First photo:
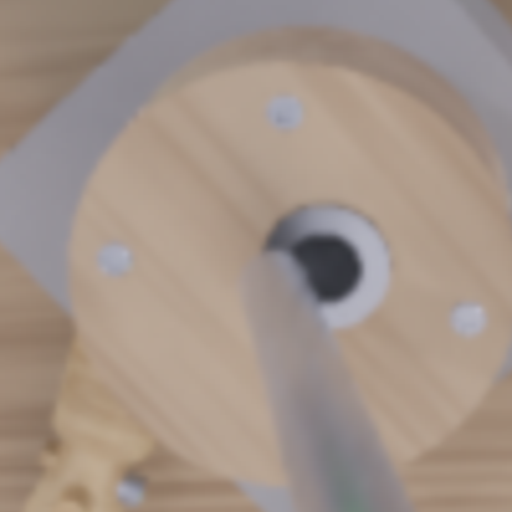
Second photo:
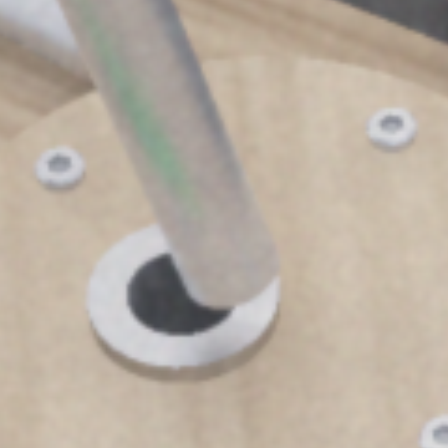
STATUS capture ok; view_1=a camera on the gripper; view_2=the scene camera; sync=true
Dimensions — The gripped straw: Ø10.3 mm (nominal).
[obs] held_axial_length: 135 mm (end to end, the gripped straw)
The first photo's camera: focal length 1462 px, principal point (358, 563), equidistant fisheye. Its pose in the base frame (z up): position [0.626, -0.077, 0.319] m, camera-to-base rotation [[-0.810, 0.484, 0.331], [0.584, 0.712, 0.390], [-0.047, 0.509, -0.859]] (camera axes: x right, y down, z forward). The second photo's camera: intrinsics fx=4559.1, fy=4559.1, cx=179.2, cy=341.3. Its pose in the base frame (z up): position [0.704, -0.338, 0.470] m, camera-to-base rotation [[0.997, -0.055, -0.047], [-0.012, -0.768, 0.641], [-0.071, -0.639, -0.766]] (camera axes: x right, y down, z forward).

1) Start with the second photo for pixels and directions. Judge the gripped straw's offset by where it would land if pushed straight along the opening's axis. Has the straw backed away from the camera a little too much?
No

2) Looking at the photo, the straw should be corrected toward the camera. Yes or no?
No

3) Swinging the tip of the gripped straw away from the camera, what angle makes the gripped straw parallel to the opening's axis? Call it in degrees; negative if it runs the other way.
1

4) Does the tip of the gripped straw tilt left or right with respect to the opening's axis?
right

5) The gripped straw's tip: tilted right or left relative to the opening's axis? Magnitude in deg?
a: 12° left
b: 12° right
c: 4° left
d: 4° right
b
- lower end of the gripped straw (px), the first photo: (272, 284)
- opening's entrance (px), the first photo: (324, 268)
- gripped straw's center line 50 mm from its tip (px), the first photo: (305, 378)
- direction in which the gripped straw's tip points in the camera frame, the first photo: [-0.13, -0.40, 0.91]
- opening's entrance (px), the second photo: (183, 292)
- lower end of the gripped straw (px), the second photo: (232, 269)
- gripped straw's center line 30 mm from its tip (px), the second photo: (148, 77)
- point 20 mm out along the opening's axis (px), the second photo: (169, 166)
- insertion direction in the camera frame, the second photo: [0.07, 0.64, 0.77]
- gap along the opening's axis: 8.6 mm
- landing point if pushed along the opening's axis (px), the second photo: (237, 322)
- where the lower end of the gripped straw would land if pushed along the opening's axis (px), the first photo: (278, 266)

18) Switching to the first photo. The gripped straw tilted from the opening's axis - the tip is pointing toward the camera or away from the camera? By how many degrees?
away, 9°

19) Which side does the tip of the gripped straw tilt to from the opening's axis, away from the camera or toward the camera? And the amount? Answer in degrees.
away, 9°
